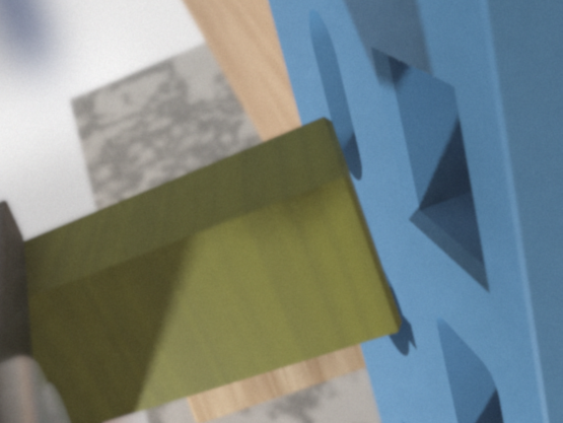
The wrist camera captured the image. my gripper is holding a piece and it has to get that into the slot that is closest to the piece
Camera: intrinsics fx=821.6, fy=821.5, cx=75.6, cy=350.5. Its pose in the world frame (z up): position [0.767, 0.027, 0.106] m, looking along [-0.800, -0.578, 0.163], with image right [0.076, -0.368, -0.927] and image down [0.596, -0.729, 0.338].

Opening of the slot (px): (427, 163)
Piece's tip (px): (365, 217)
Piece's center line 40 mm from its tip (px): (51, 331)
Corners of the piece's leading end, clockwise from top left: (331, 121), (376, 248), (401, 321), (351, 177)
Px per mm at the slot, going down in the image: 8.5
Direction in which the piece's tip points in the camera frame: [0.88, -0.31, -0.36]
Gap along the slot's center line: 10.1 mm
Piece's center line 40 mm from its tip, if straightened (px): (33, 340)
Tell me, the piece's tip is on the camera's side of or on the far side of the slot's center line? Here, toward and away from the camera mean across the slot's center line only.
Camera's side
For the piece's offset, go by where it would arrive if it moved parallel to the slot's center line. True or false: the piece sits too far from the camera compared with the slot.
False
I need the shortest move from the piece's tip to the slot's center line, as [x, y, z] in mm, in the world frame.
[-8.2, -1.4, 0.0]
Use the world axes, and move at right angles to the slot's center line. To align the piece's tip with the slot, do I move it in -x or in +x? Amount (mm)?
-x, 8.2 mm
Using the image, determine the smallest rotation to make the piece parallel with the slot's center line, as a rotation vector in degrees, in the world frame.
[-6, 10, 0]
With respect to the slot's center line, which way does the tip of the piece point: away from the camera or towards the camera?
Towards
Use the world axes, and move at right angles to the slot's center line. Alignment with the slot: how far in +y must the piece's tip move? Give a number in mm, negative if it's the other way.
-1.4
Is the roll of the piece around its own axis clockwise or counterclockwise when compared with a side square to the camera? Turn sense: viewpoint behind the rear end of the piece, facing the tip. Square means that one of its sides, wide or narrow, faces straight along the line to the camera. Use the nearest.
Clockwise
